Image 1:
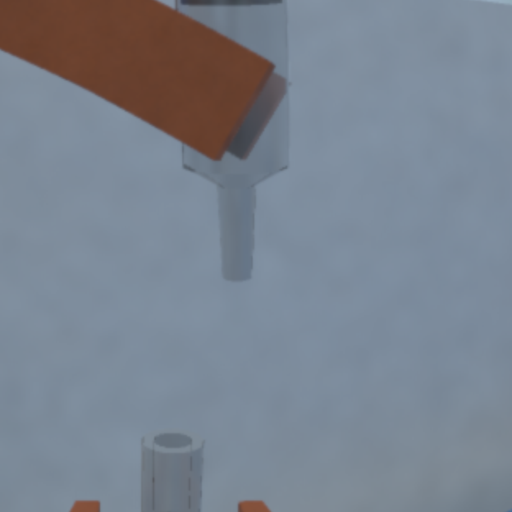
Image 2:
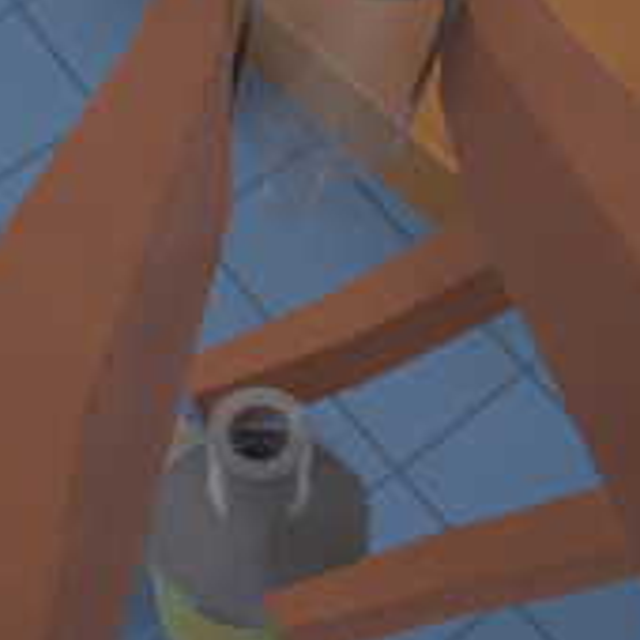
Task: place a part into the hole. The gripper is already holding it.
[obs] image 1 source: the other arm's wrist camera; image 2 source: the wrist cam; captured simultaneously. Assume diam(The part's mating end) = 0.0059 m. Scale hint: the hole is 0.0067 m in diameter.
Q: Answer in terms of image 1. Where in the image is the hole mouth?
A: [172, 440]
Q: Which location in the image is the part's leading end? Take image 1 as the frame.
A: [237, 276]
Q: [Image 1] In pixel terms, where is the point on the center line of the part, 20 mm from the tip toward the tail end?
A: [235, 148]
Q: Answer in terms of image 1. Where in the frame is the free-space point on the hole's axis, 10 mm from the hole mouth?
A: [174, 386]
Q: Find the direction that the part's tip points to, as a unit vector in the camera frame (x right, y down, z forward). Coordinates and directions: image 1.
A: [0.05, 0.90, 0.43]
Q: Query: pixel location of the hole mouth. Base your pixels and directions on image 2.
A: [259, 432]
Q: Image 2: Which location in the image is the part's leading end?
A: [286, 205]
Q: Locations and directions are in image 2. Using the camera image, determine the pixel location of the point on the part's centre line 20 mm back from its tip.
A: [324, 86]
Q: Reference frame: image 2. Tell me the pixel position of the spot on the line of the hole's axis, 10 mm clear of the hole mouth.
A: [259, 392]
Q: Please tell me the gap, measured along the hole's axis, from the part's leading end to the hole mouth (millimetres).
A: 29.9
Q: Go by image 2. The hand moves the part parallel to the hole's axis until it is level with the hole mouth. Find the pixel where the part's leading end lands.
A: [281, 347]
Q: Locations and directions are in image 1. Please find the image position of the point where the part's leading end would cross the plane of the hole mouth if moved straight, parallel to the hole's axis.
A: [227, 453]
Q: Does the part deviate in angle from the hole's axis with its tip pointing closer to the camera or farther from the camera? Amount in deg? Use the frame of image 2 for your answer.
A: 1 degree farther
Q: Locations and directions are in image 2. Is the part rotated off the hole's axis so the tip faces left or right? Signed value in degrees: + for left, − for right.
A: 8
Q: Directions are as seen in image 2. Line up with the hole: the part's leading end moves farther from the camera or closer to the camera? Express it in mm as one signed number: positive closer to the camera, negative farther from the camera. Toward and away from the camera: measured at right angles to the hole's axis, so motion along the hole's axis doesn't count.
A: 10.3
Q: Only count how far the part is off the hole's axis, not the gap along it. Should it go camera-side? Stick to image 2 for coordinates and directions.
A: Yes.
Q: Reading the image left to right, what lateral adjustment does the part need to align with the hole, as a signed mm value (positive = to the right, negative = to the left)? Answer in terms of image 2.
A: -2.2 mm
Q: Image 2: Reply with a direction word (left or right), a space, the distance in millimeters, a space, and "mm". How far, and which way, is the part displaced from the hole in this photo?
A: right 2.2 mm
